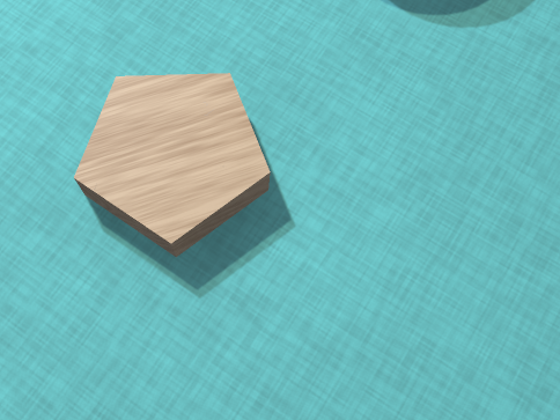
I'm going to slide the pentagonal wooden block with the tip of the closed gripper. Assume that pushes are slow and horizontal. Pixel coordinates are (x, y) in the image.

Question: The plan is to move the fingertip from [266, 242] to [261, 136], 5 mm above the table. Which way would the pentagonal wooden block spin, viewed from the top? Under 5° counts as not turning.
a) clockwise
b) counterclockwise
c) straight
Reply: b
